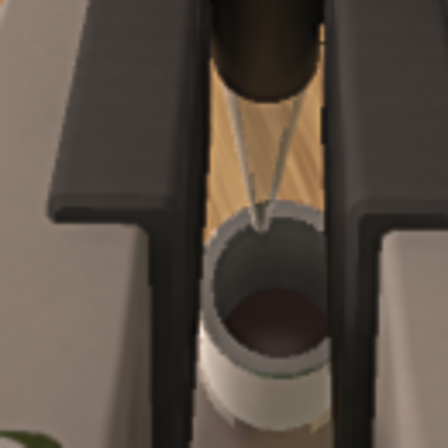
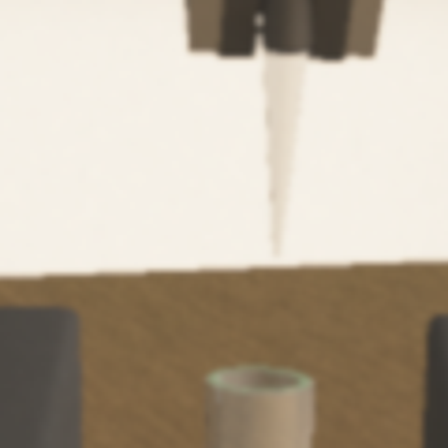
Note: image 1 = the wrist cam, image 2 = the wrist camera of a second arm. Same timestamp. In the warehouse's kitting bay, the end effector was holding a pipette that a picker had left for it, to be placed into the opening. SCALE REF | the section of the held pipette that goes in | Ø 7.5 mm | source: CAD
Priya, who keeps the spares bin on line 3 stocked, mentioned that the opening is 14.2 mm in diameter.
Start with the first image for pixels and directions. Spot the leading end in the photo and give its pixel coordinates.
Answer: (261, 224)

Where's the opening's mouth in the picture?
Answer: (280, 285)

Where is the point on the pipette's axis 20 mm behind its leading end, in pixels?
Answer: (263, 137)

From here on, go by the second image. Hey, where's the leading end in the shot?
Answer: (276, 255)

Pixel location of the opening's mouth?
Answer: (259, 379)

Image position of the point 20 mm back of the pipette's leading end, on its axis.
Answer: (281, 139)

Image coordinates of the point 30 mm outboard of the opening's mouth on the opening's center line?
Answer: (266, 204)

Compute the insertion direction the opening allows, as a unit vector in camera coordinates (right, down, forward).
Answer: [-0.03, 1.00, 0.09]

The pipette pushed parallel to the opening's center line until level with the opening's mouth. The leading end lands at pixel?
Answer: (272, 381)

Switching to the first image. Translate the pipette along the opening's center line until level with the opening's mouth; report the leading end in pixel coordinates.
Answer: (260, 275)

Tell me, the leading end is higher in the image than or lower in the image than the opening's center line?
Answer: higher

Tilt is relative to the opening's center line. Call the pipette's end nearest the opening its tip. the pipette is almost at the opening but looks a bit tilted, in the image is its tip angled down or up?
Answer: its tip is angled down.

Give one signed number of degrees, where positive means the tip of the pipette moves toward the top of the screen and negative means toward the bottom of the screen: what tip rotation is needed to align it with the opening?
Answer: 7

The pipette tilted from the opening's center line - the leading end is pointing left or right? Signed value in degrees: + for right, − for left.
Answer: -1

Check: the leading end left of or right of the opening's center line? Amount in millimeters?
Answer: 2.0 mm left

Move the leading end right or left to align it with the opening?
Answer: right

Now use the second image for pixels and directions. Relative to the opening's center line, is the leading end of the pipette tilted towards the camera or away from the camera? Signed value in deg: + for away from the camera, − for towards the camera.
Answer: +7
